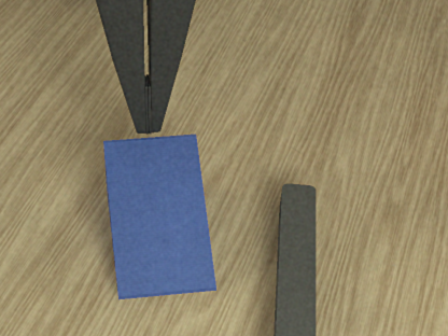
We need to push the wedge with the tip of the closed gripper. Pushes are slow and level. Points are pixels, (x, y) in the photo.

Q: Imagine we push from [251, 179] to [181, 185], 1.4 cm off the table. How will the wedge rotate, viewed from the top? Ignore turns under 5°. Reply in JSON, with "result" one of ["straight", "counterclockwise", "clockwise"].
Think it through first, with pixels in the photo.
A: In the photo, it goes mostly left.
The center of mass is at [156, 207].
The push's line passes above the center of mass.
Pushing left, above the center of mass, turns it counterclockwise.
Answer: {"result": "counterclockwise"}
